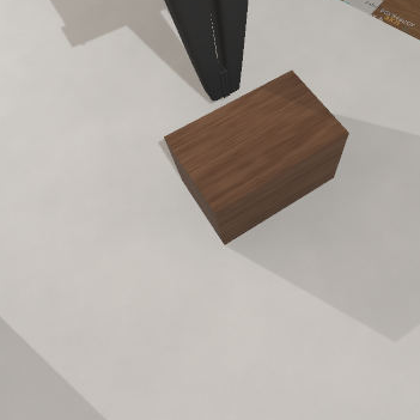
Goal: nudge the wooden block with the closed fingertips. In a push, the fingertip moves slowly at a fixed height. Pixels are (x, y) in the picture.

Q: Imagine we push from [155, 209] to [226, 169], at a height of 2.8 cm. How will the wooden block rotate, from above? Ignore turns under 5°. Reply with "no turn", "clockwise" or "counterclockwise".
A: no turn

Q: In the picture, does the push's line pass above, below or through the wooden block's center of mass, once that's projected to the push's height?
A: Through it

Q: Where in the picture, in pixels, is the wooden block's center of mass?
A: [257, 159]
